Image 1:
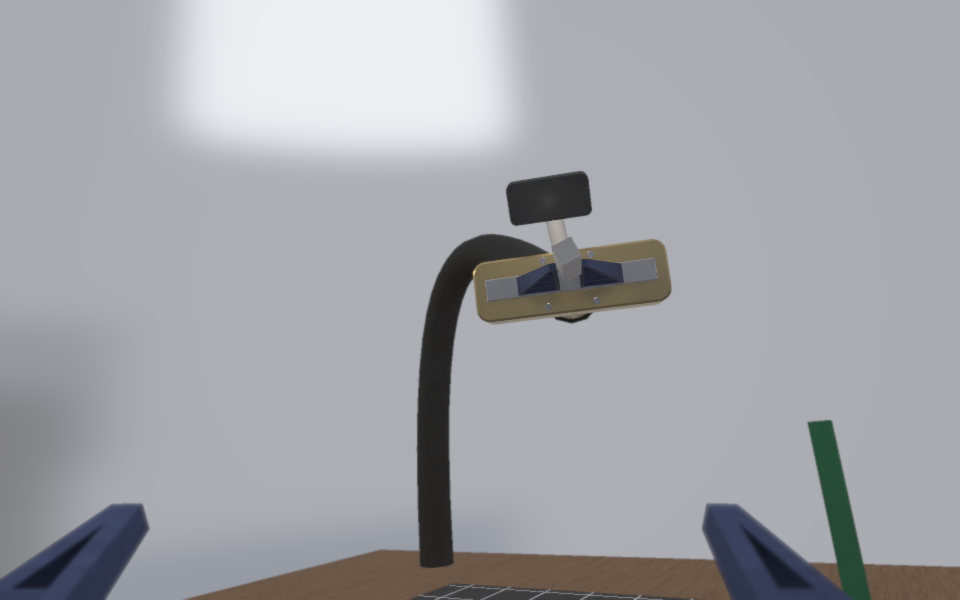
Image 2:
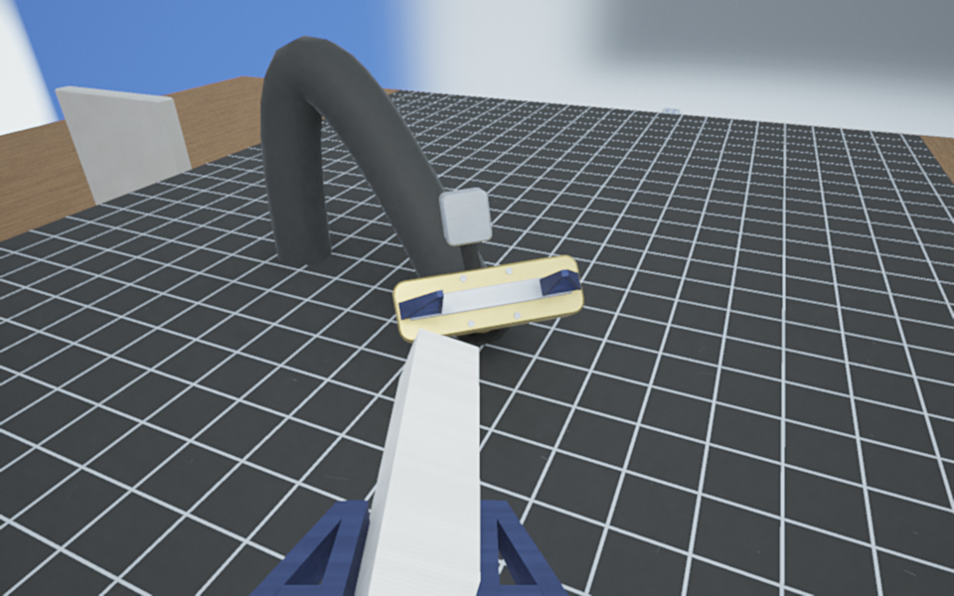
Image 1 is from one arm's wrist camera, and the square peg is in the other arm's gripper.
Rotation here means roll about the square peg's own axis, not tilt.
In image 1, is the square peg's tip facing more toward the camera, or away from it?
toward
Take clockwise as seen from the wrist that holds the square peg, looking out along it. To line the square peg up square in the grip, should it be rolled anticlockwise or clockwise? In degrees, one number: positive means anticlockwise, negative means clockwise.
21
